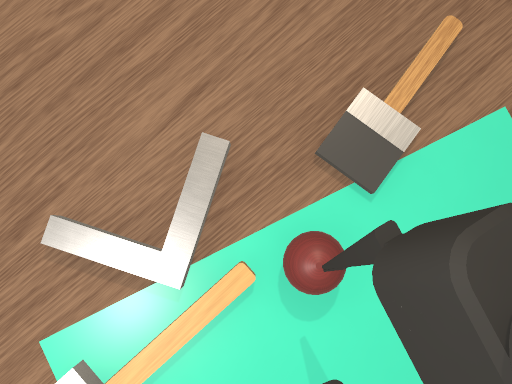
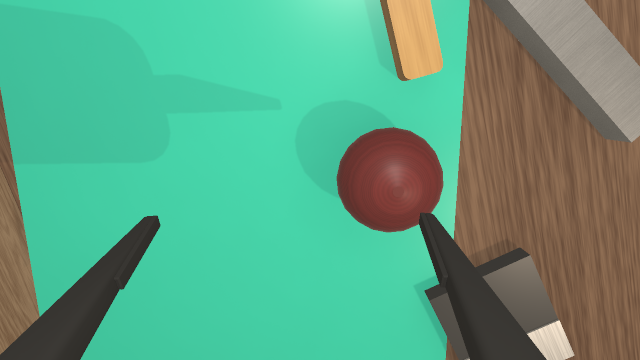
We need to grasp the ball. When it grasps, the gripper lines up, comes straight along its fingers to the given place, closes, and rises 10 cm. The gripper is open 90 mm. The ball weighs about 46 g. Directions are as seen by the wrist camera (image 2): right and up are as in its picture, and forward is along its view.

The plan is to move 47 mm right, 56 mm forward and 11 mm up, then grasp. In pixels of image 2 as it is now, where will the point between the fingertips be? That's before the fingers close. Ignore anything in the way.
(393, 185)

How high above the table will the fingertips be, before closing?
33 mm

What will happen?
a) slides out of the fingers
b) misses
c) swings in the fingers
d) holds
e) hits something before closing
d

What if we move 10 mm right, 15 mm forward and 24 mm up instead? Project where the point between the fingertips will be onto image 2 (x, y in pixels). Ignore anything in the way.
(319, 153)

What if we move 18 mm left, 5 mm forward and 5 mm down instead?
(238, 230)

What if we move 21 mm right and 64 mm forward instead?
(340, 206)

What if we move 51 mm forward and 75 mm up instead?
(297, 51)
